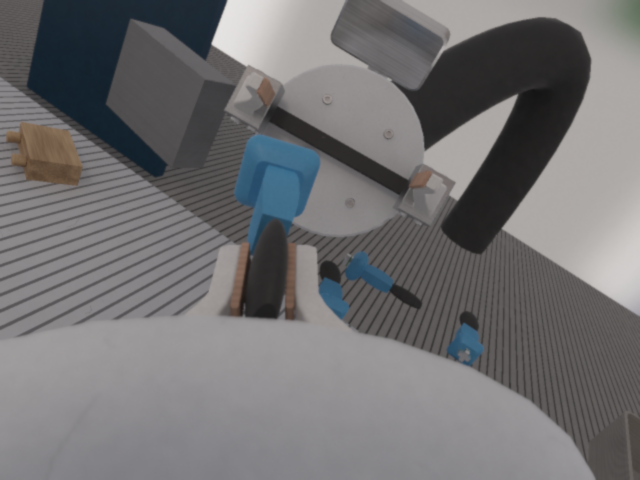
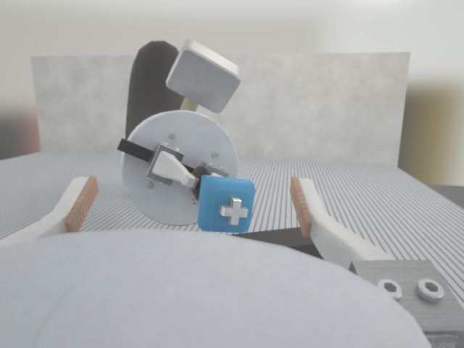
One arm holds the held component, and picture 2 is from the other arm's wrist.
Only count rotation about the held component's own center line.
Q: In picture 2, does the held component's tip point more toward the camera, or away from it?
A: Toward

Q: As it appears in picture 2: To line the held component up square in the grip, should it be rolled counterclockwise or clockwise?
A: Clockwise

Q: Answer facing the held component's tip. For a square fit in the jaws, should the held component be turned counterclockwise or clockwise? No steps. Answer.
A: Clockwise
